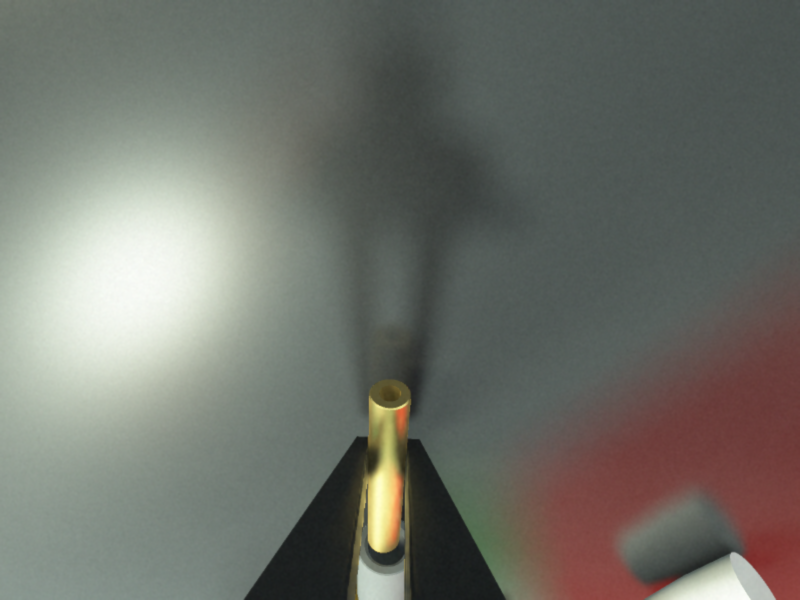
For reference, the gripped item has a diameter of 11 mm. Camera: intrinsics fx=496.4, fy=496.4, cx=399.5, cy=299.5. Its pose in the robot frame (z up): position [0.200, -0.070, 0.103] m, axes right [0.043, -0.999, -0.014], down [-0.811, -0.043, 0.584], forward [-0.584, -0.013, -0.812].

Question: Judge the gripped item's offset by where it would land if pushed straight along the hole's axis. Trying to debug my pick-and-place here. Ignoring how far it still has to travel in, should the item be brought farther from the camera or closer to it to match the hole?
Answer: Closer
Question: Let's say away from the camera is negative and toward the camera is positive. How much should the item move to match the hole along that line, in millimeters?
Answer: +1.0 mm
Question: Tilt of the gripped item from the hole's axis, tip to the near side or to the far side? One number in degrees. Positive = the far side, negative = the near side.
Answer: 0
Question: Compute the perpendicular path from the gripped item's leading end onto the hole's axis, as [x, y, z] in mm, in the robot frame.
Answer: [0.0, -1.3, 1.0]
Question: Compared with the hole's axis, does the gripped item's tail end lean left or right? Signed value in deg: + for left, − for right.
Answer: 0
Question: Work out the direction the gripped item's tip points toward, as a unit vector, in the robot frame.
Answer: [-1.00, 0.00, 0.00]
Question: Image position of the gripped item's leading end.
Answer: (383, 536)
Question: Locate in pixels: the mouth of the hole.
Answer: (387, 544)
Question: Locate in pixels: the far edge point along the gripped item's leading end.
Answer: (384, 521)
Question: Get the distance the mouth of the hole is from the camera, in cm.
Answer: 19.1 cm
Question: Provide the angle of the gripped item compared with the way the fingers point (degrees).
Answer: 69
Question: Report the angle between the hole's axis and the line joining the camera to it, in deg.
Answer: 28
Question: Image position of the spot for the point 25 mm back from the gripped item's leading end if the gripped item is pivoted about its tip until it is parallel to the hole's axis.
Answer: (385, 494)
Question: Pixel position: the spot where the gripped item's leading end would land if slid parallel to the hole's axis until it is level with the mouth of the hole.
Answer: (383, 541)
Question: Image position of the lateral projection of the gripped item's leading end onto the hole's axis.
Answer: (387, 539)
